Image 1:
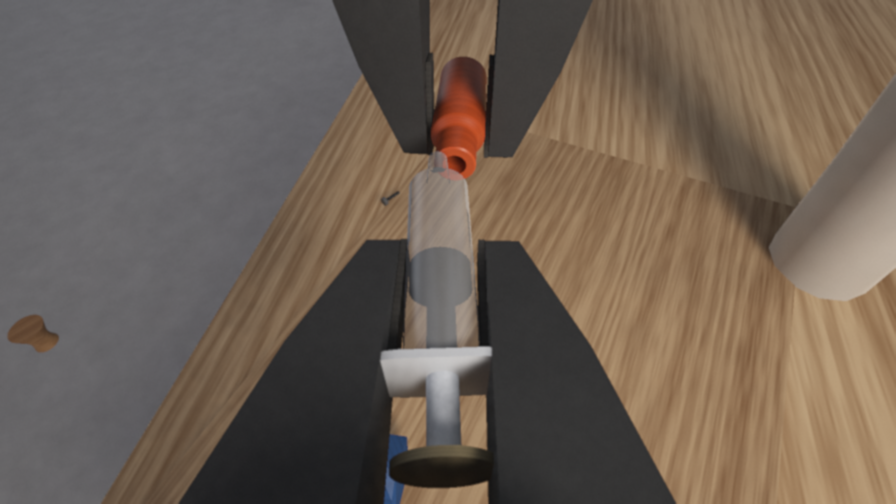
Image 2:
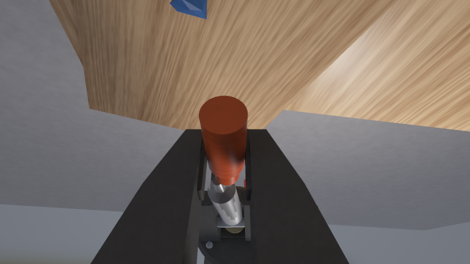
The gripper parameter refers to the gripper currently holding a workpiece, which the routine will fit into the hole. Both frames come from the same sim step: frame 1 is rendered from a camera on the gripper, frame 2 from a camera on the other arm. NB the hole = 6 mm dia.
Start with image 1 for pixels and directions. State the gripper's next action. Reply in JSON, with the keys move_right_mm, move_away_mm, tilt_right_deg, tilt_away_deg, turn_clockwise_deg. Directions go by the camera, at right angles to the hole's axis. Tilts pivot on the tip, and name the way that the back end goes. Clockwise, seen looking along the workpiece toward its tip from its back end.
{"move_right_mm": 4.5, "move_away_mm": 2.1, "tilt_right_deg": -6, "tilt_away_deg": -1, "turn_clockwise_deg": 0}
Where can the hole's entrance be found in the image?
[454, 165]
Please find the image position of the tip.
[437, 158]
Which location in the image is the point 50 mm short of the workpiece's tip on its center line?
[441, 335]
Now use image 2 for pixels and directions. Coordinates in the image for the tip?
[217, 180]
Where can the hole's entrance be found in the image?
[227, 174]
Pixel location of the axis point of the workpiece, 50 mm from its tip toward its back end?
[230, 211]
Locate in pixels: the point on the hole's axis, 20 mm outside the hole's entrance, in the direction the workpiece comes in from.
[228, 190]
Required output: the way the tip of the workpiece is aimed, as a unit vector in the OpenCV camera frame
[-0.10, -0.55, -0.83]
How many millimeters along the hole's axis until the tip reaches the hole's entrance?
1 mm
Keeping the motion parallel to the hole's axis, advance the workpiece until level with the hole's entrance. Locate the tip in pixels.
[217, 179]
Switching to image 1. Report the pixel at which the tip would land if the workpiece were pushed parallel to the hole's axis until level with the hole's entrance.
[438, 156]
